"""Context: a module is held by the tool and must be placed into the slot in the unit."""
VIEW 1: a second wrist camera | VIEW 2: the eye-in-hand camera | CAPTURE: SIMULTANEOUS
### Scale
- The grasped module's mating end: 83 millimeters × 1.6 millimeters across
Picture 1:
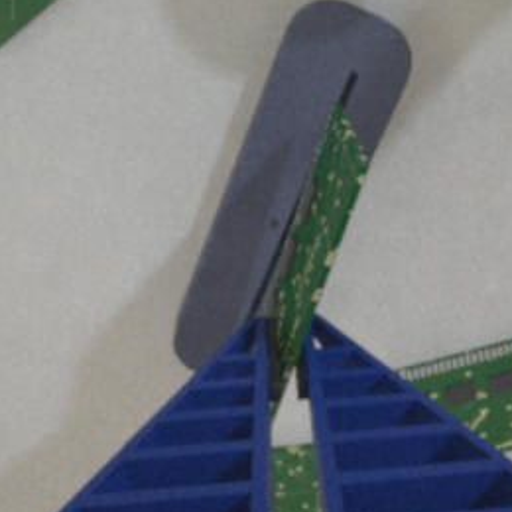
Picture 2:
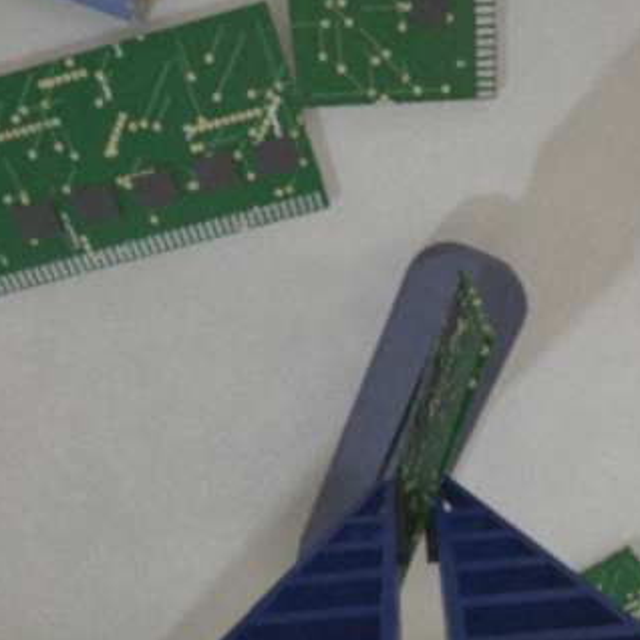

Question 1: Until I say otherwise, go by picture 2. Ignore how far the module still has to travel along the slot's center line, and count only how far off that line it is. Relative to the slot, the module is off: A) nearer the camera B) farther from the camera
A

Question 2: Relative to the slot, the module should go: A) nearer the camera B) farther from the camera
B

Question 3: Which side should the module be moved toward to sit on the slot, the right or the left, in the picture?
left

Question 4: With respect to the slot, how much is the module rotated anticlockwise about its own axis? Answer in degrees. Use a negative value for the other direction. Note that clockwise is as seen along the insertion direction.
4

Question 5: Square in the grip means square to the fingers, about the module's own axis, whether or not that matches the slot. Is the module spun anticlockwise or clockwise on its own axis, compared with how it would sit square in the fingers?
clockwise

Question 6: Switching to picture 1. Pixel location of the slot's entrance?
(288, 228)

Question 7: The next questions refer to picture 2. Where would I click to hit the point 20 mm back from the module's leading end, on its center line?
(410, 477)

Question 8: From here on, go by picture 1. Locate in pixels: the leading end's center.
(281, 264)

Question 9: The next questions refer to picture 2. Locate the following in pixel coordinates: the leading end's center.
(407, 433)

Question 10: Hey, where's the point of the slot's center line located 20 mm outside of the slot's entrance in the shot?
(397, 478)

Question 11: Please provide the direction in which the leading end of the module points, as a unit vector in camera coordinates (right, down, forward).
[-0.08, -0.41, 0.91]

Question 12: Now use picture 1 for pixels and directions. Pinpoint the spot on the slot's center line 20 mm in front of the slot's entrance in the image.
(295, 263)

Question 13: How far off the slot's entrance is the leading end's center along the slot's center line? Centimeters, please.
0.90 cm

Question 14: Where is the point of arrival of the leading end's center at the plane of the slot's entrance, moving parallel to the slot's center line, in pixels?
(279, 248)

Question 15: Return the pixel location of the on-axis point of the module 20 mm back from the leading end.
(284, 306)

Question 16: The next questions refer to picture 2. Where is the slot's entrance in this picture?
(397, 436)

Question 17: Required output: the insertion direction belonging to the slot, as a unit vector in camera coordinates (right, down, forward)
[-0.05, -0.41, 0.91]

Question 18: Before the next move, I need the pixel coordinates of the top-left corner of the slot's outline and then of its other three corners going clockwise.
(455, 292), (463, 295), (348, 558), (342, 556)

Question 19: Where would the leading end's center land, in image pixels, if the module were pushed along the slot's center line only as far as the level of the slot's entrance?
(407, 416)

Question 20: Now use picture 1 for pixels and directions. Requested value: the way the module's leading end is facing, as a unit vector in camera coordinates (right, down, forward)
[-0.08, -0.41, 0.91]

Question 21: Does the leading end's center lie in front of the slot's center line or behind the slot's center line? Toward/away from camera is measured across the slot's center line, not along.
behind

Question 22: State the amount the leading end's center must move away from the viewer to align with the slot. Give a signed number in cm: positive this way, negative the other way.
-0.53

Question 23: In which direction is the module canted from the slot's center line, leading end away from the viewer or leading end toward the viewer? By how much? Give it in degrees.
0 deg
